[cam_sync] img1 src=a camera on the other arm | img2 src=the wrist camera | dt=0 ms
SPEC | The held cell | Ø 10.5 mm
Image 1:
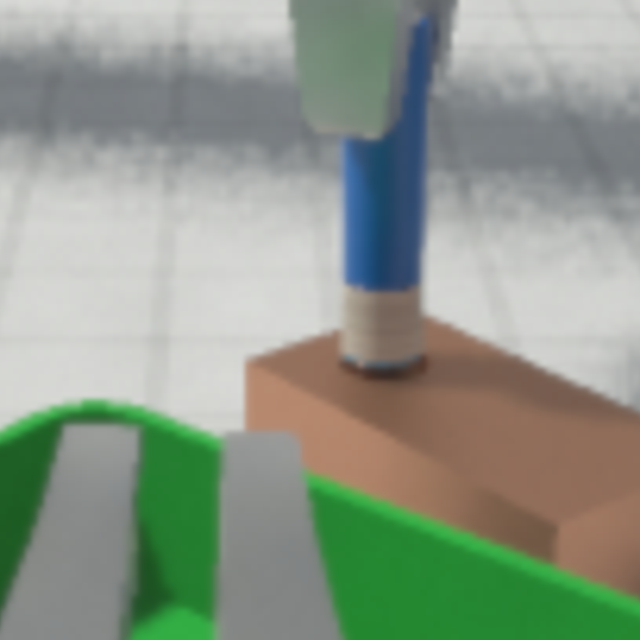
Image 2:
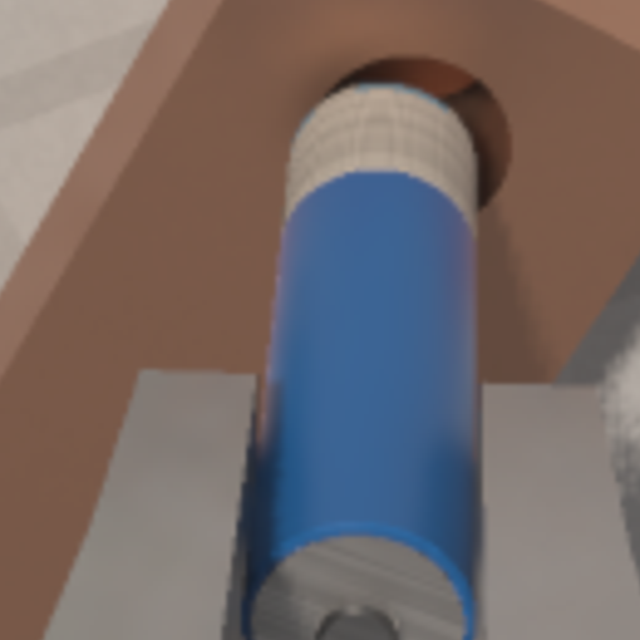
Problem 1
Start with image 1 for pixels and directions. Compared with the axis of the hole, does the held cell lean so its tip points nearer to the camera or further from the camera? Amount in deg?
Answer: nearer, 1 degree
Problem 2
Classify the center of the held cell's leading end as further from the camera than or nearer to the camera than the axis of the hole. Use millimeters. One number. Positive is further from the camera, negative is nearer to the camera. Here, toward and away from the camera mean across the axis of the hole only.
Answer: -1.5
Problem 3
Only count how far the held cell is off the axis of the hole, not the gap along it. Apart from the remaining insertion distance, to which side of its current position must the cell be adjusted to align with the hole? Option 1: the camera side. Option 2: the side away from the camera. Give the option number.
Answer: 2
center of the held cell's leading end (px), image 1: (381, 353)
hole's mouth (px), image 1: (384, 362)
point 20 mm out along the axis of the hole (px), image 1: (388, 214)
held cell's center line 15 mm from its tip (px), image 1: (383, 242)
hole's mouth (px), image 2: (410, 146)
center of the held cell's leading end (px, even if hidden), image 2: (382, 163)
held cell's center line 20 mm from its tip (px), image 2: (372, 346)
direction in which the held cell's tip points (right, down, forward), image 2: [0.01, -0.42, 0.91]
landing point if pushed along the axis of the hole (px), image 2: (383, 147)
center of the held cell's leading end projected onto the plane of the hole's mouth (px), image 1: (381, 366)
